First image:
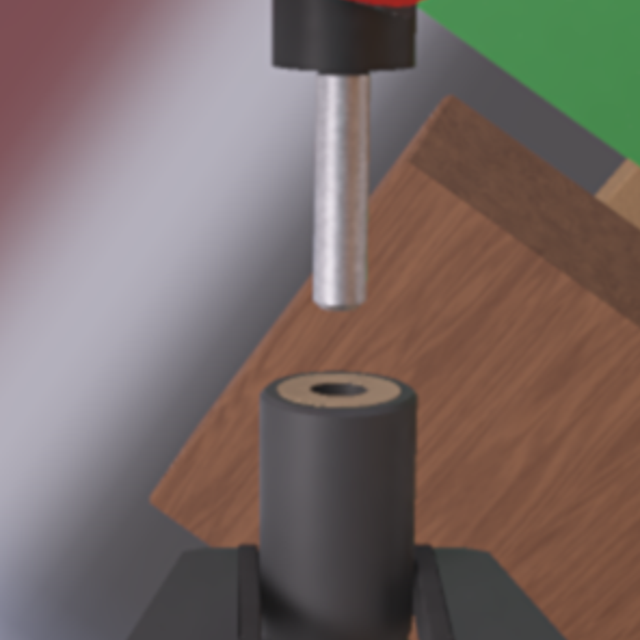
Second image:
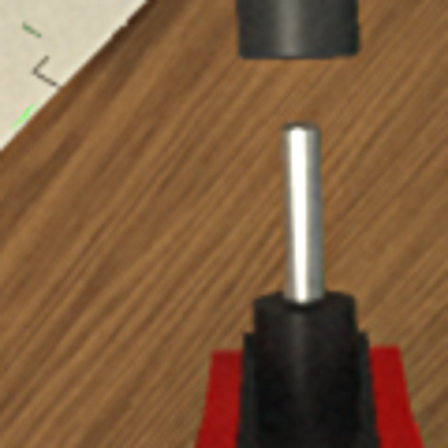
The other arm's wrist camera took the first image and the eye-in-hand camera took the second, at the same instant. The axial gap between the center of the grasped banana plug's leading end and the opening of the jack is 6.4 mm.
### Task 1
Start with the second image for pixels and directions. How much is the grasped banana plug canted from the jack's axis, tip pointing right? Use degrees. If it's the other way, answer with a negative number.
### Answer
0.0

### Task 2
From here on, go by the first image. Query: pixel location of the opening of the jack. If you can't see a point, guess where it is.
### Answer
[338, 389]

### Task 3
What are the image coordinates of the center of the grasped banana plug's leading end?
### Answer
[339, 307]

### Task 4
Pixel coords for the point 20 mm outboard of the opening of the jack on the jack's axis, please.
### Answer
[342, 126]

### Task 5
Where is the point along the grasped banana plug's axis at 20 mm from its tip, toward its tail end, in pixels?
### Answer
[343, 38]

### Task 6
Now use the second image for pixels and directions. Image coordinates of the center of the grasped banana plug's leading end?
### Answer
[300, 122]

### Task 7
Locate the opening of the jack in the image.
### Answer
[298, 57]

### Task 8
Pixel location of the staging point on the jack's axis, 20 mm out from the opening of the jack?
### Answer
[303, 257]

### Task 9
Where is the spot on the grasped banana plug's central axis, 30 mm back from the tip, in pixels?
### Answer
[307, 417]

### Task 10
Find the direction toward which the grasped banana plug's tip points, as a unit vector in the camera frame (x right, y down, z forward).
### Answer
[-0.02, -0.99, -0.12]

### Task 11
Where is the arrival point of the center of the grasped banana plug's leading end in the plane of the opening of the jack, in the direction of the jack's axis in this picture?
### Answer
[298, 57]

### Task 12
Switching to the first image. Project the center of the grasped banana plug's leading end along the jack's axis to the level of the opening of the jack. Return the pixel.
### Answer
[338, 389]
